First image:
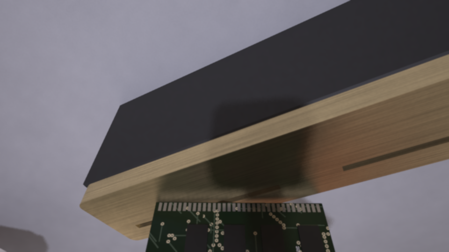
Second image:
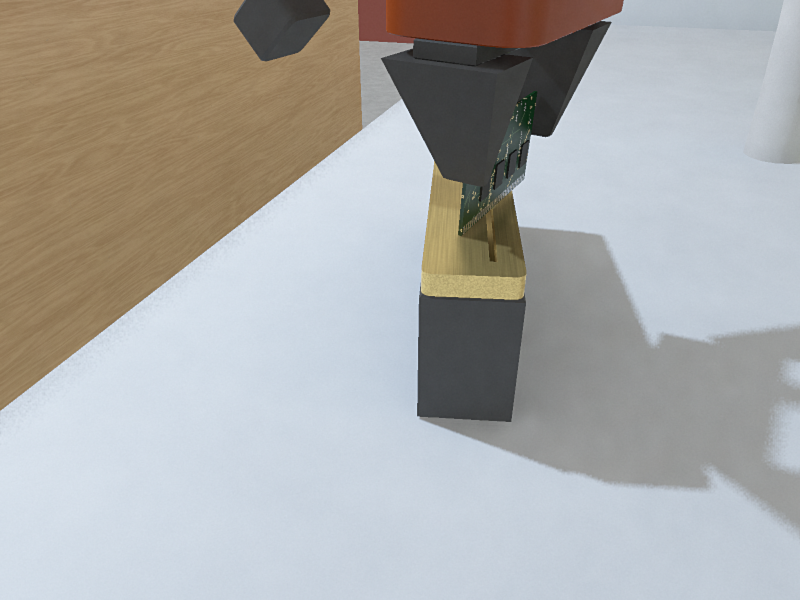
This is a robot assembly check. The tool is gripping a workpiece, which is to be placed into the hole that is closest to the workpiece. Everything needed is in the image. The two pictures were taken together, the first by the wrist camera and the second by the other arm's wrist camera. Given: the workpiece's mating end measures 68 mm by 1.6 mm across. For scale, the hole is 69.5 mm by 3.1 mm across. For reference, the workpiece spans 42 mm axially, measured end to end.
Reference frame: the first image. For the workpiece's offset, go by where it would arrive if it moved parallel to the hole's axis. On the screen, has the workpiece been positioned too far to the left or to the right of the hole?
It has been positioned too far to the right.

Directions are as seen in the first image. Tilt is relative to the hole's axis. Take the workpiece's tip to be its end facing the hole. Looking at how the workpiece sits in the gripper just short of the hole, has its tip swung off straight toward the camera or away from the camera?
Its tip has swung 2.9° toward the camera.

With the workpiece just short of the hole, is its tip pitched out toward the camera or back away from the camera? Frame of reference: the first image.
Out toward the camera

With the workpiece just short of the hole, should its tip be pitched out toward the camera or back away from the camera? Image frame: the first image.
Back away from the camera

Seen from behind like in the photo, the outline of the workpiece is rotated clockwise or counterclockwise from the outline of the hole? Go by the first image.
clockwise

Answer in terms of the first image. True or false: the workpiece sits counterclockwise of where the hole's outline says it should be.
False.

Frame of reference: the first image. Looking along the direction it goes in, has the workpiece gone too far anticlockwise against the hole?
No

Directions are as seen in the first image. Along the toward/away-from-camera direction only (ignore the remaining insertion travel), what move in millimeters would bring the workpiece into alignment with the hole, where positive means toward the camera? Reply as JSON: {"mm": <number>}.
{"mm": -5.4}

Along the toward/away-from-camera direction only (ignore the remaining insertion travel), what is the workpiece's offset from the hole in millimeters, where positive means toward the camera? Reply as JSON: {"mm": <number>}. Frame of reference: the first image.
{"mm": 5.4}
